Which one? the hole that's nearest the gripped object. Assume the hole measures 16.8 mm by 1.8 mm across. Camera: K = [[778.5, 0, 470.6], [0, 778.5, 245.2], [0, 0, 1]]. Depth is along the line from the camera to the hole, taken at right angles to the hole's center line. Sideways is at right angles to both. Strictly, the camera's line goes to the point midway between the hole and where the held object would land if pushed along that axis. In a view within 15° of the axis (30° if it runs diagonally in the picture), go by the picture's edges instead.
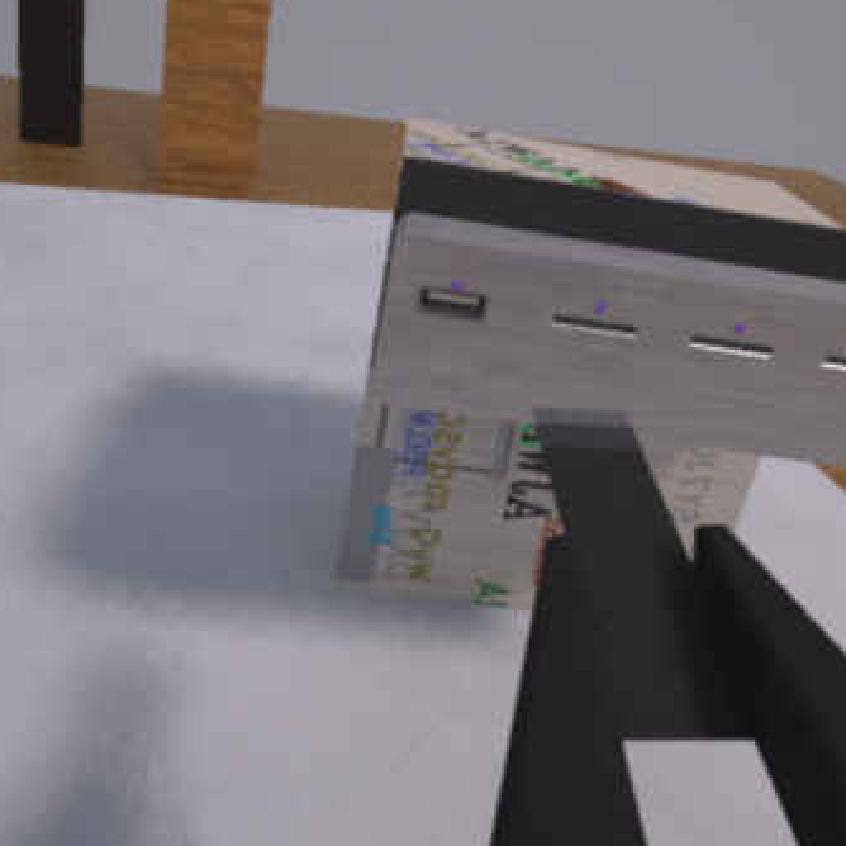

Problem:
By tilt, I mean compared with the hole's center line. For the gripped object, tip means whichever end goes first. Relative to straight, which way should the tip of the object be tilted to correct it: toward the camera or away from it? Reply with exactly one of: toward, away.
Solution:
away
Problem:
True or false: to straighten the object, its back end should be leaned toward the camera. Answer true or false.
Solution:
true
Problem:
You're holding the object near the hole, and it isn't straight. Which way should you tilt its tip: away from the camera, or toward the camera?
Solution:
away
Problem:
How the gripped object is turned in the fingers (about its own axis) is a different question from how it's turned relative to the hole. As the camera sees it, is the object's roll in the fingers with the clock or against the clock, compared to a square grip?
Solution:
with the clock
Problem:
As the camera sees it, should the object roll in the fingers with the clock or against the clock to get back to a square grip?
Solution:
against the clock
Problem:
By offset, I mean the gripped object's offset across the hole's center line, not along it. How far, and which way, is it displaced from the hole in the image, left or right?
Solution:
8.3 mm left
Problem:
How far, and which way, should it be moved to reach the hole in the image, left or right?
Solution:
8.3 mm right
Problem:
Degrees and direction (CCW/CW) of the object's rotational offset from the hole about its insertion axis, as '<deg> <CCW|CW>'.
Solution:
3 CCW
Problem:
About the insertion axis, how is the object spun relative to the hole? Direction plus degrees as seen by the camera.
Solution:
CCW 3°
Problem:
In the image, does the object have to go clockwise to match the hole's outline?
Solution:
Yes.
